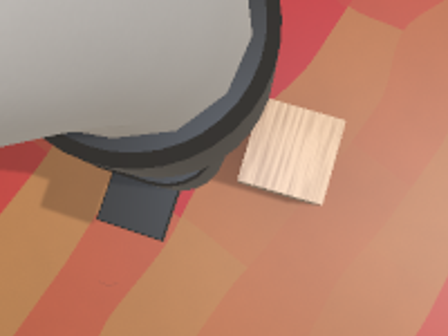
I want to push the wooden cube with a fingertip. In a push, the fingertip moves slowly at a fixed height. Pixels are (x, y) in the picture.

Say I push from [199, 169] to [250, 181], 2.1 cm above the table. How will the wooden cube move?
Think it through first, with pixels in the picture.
In the picture, it goes mostly right.
The center of mass is at [289, 153].
The push's line passes below the center of mass.
Pushing right, below the center of mass, turns it counterclockwise.
Answer: It slides, and turns counterclockwise by about 10° (seen from above).
